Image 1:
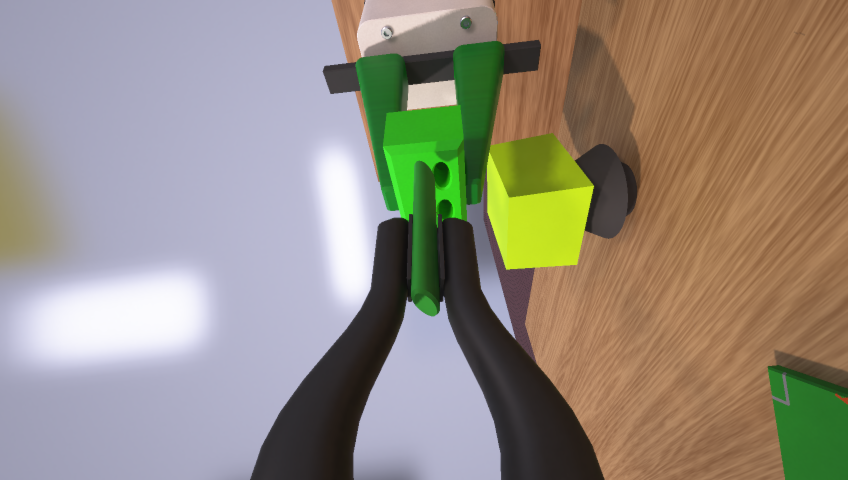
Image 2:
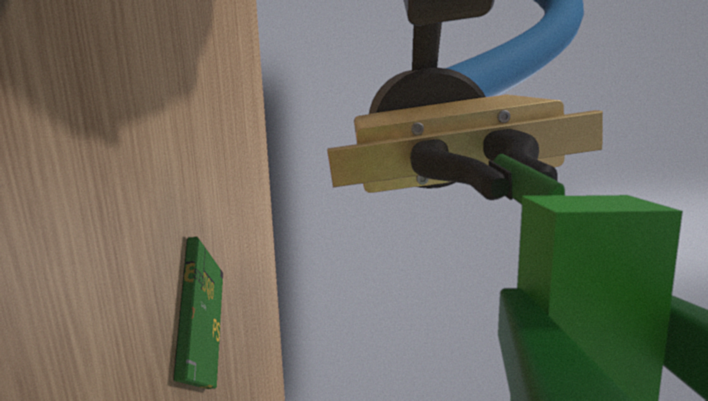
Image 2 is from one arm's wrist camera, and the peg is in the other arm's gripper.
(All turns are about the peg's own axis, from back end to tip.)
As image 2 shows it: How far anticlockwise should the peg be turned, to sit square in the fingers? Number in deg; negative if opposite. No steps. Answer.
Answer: 22
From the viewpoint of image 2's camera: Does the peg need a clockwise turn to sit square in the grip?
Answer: no
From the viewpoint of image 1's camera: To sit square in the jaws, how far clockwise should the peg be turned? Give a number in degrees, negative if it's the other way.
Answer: 22
